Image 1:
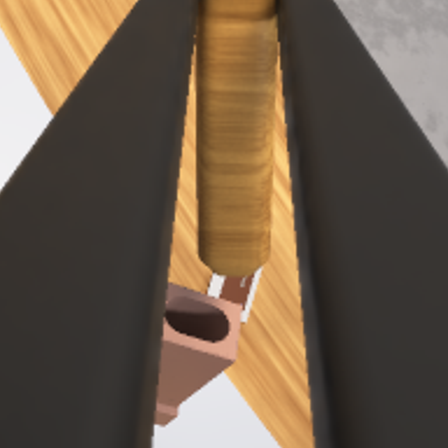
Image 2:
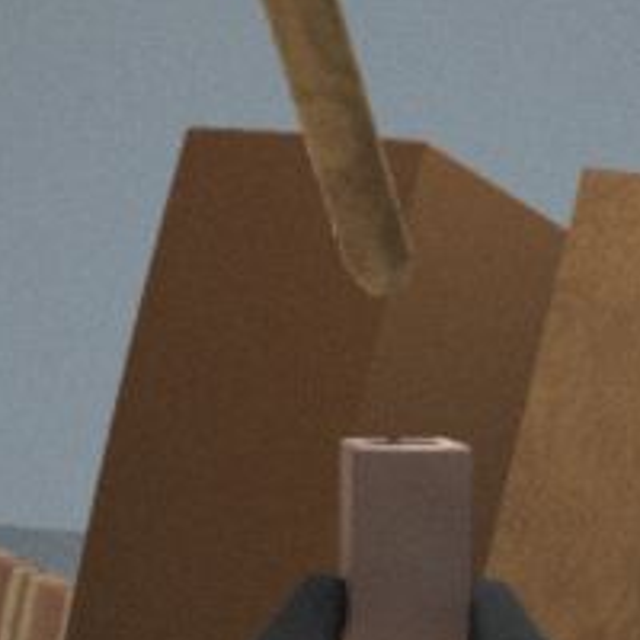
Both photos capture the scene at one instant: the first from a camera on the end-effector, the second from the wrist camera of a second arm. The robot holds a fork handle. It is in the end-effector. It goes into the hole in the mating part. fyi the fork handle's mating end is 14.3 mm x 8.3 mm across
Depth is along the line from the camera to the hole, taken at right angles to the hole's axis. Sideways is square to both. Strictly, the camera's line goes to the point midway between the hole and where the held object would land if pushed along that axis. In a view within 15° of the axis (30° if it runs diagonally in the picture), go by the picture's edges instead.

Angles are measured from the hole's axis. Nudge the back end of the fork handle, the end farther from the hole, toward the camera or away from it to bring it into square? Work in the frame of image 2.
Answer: Away from it

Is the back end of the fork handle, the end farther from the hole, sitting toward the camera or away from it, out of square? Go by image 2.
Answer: Toward the camera

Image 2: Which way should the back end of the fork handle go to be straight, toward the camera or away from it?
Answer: Away from the camera, by 28.2°.

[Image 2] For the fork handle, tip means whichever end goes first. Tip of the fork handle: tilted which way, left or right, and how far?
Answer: 16.1° to the right

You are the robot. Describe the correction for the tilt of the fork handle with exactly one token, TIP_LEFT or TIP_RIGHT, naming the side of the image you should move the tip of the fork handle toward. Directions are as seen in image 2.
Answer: TIP_LEFT

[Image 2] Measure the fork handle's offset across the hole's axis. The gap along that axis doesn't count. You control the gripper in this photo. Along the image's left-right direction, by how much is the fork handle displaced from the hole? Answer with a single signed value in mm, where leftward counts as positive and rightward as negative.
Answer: +2.5 mm

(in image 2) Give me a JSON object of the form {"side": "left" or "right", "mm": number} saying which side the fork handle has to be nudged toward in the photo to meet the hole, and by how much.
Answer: {"side": "right", "mm": 2.5}

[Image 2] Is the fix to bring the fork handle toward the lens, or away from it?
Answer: Away from the lens, 1.3 mm.

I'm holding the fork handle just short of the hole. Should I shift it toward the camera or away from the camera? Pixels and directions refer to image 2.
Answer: I should shift it away from the camera.
